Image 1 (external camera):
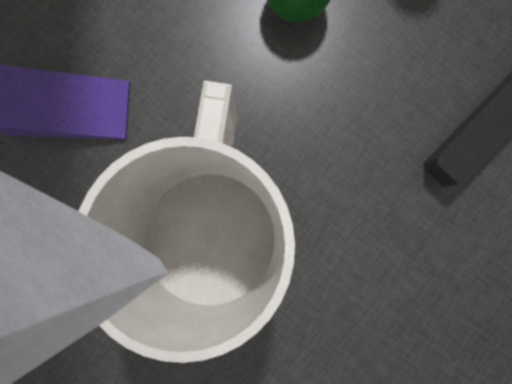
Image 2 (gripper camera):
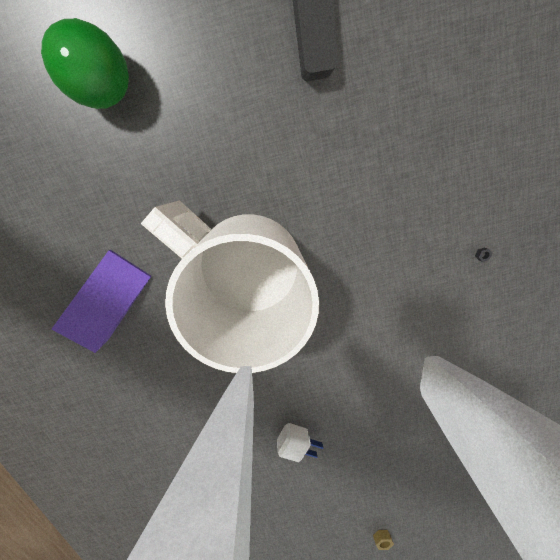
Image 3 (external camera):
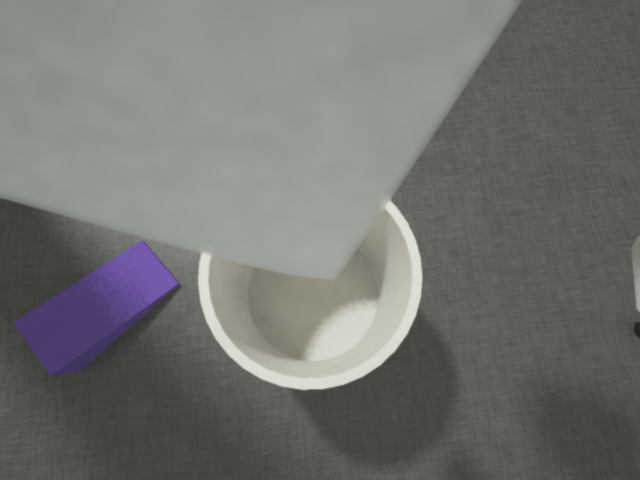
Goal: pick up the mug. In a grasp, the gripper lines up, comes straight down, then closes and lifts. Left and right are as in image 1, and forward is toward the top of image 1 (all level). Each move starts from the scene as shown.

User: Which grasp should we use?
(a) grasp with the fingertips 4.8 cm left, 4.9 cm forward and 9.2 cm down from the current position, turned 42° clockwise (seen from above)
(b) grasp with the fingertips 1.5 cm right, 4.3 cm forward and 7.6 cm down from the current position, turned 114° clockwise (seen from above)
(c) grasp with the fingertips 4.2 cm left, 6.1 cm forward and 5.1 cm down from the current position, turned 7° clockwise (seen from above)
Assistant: (b)
